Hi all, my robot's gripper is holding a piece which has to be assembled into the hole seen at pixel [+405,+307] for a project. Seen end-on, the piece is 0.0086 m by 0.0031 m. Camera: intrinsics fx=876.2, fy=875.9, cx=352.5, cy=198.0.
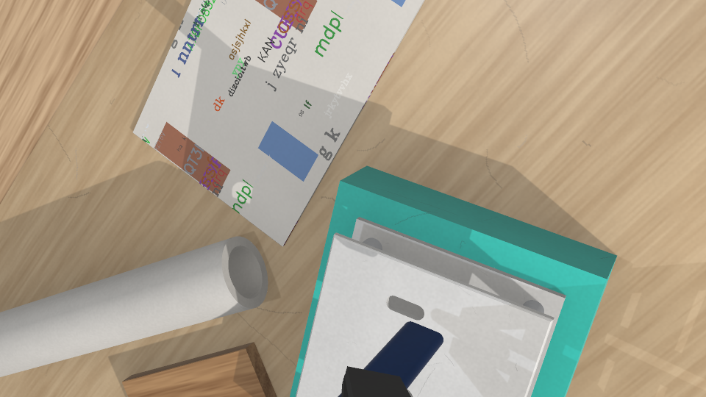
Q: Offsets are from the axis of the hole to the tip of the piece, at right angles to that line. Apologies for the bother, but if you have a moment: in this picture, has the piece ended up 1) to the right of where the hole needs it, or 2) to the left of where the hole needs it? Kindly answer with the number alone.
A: 1
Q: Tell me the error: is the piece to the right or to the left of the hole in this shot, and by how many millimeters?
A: To the right, 8.0 millimeters
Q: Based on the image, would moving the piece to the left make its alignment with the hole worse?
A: No
